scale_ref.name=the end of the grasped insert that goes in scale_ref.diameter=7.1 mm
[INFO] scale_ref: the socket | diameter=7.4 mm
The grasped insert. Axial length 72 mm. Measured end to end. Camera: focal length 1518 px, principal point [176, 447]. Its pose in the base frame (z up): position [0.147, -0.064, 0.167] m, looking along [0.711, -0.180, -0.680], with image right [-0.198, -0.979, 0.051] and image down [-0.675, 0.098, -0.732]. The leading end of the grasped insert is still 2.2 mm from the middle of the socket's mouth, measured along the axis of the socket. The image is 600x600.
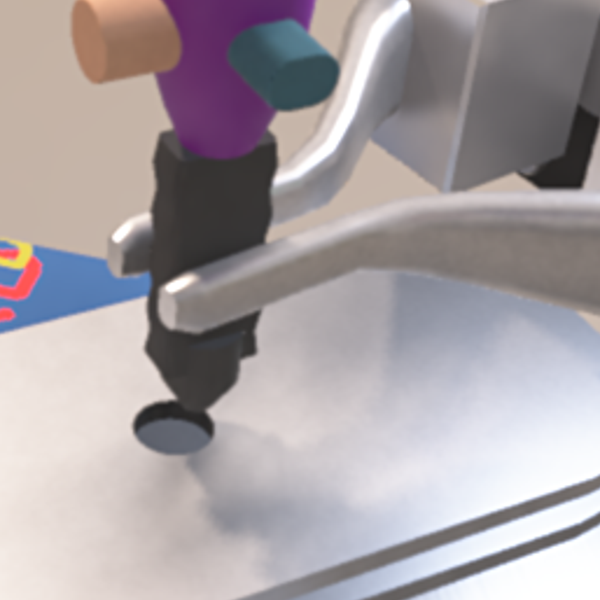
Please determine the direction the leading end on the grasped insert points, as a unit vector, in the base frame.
[0.00, 0.00, -1.00]

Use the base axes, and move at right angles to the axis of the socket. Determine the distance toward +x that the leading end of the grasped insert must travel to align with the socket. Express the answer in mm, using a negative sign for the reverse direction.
-0.8

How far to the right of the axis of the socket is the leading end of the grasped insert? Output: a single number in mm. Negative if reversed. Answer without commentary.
+1.9

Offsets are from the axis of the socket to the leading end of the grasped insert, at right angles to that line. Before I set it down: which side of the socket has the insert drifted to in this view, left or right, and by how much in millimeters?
Right, 1.9 millimeters

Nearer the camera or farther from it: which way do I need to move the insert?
Nearer the camera.

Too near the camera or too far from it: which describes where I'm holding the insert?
Too far from it.

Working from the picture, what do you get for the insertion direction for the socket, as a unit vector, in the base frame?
[0.00, 0.00, -1.00]

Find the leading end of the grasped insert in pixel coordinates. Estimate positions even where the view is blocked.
[196, 400]

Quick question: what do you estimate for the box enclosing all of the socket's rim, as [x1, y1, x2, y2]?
[132, 399, 215, 455]

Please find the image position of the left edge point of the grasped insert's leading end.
[179, 399]

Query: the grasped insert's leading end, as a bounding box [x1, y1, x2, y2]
[179, 389, 213, 412]

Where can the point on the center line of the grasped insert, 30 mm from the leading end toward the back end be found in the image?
[220, 98]

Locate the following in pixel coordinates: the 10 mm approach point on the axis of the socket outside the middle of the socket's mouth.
[179, 338]

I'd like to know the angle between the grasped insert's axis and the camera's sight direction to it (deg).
49°

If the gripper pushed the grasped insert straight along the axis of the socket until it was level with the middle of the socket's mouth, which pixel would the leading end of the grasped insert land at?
[195, 419]
